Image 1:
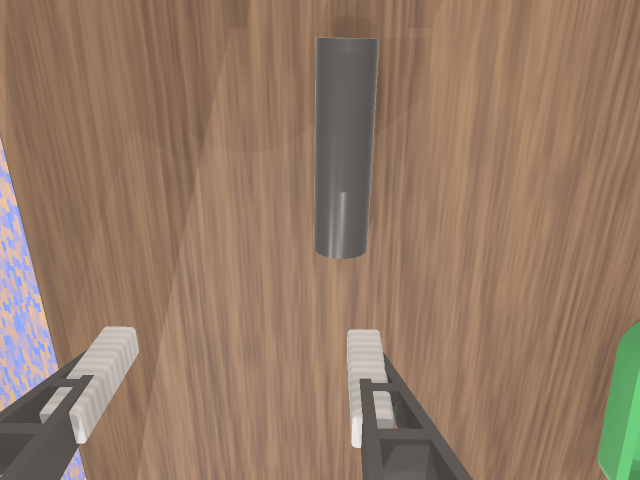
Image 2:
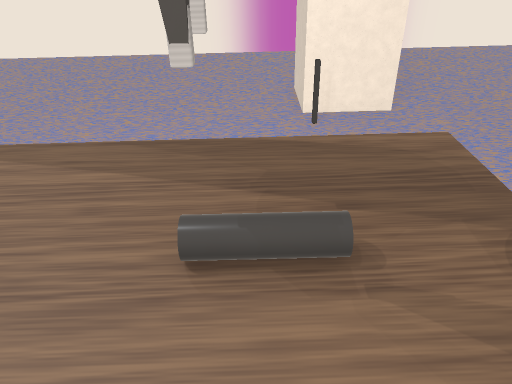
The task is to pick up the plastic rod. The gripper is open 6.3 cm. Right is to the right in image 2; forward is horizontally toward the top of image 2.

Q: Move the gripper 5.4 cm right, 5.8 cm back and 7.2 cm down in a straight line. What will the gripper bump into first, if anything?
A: Nothing
